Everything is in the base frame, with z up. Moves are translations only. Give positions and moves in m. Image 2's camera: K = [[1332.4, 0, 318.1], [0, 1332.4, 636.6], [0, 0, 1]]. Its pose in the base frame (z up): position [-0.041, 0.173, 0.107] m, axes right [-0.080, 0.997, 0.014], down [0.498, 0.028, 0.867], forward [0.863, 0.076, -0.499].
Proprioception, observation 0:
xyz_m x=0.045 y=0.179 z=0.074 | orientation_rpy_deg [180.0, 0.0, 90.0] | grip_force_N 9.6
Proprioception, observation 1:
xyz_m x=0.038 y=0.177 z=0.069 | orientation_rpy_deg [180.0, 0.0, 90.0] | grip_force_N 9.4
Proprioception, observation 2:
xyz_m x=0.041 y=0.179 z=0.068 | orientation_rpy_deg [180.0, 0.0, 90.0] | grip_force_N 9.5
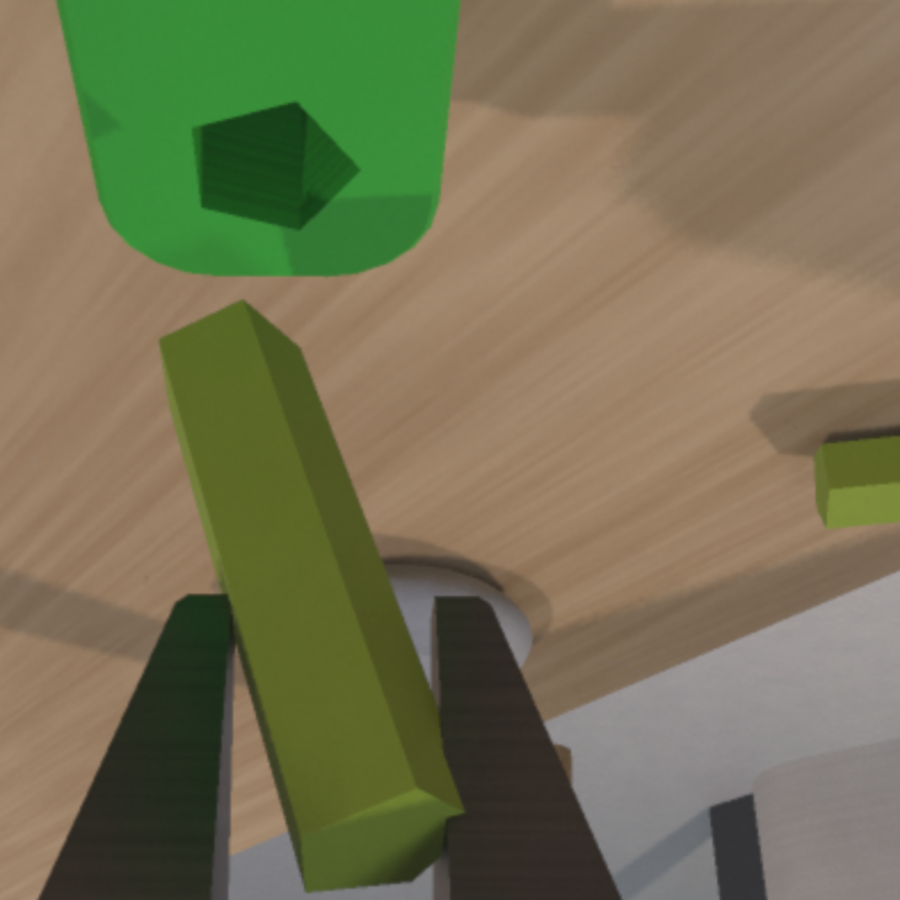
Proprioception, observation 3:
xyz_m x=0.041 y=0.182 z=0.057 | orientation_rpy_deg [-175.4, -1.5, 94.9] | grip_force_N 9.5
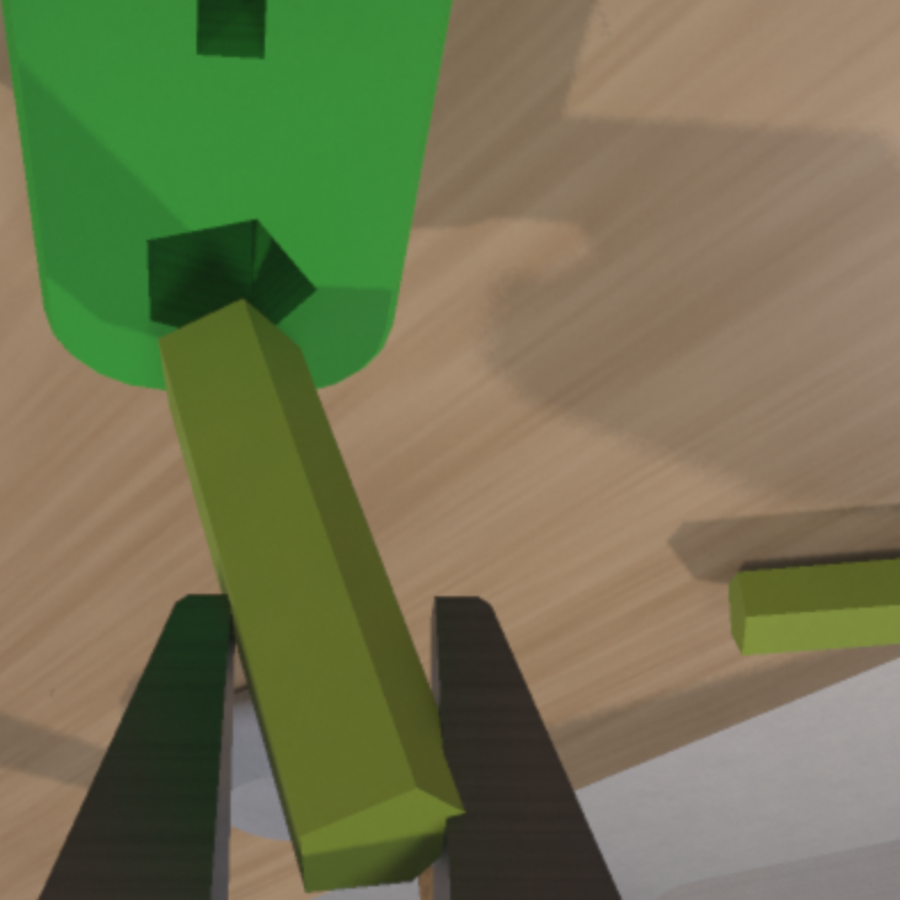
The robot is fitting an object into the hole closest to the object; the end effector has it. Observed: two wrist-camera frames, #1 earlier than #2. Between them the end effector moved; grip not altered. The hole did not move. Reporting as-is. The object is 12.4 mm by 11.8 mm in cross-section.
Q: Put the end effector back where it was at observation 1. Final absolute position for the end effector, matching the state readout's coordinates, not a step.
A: x=0.038 y=0.177 z=0.069
